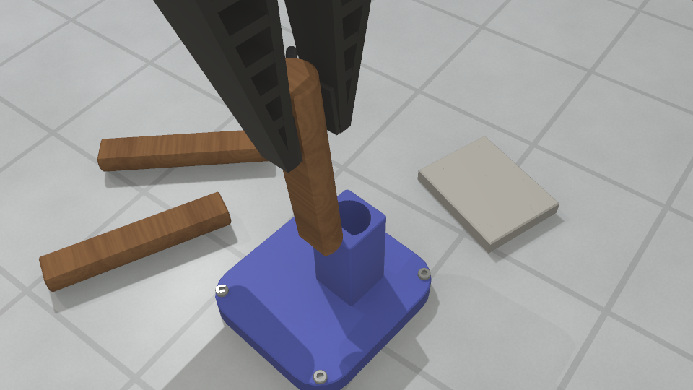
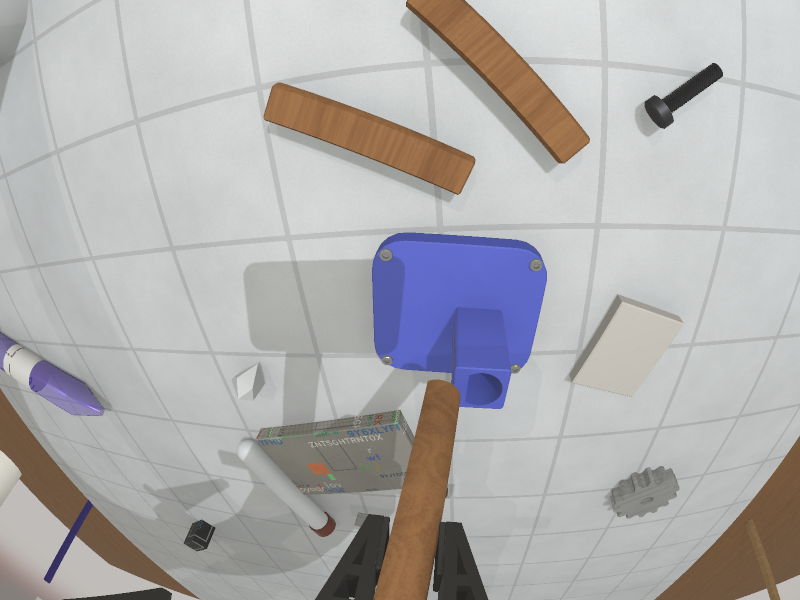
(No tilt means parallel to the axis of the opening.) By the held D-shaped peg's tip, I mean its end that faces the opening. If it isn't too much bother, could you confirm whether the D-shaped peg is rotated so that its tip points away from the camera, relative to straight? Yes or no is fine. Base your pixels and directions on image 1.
Yes
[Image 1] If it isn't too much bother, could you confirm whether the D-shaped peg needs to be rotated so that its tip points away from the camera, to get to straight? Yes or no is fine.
No
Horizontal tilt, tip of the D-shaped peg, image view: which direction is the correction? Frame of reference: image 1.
Left
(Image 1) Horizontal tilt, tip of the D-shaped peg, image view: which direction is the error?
Right
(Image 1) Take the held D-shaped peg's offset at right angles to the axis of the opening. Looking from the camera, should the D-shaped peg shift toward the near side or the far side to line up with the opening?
Far side
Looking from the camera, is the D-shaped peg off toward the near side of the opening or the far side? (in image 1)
Near side
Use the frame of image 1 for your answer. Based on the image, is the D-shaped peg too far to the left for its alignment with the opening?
Yes
